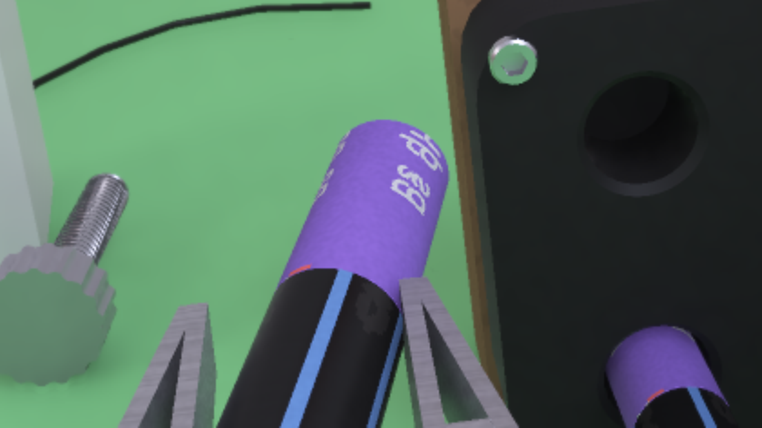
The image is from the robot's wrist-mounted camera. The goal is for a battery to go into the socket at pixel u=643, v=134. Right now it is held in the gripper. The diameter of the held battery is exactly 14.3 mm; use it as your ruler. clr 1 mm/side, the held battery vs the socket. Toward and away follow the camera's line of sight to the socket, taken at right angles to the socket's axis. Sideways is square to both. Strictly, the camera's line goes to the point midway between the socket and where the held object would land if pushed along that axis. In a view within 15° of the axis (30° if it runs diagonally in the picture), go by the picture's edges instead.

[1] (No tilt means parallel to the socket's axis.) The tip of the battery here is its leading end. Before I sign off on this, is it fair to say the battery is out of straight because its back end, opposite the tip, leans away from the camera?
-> Yes
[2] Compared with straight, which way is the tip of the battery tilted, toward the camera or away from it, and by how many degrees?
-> Toward the camera, 3°
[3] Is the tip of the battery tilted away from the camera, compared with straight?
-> No
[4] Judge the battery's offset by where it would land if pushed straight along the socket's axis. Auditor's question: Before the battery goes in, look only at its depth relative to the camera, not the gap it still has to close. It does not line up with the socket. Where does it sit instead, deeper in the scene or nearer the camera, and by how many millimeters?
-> Nearer the camera, 16.8 mm
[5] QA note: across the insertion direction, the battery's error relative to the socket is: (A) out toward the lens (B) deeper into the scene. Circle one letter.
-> A
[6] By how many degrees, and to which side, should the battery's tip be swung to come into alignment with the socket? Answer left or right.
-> 18 degrees, left
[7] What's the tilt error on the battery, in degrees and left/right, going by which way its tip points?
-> 18° right
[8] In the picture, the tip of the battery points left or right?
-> right
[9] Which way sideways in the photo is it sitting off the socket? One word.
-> left
